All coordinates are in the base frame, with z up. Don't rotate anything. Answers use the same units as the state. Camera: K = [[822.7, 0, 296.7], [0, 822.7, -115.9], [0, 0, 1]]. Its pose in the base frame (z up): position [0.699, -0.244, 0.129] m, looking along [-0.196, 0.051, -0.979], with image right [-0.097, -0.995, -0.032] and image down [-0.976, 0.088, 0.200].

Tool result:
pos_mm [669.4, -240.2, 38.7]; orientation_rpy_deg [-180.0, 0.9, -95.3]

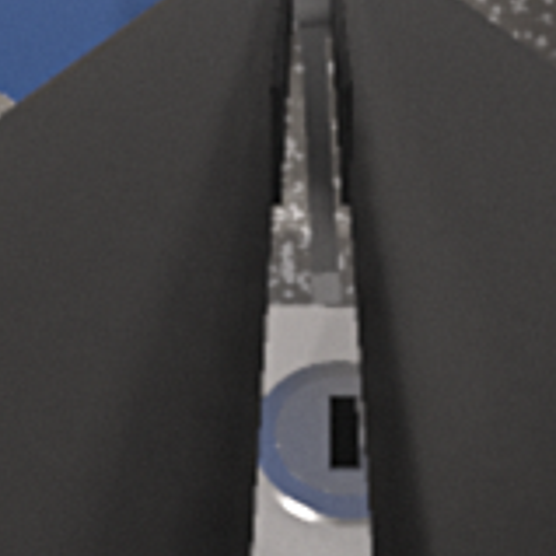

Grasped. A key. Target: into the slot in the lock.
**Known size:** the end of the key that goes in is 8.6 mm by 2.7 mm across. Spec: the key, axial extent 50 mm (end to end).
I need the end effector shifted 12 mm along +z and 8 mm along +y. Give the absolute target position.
[669.4, -232.2, 50.7]
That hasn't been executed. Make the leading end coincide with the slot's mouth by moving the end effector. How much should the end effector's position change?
[-17.0, -0.3, -1.9]
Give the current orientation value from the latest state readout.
[-180.0, 0.9, -95.3]
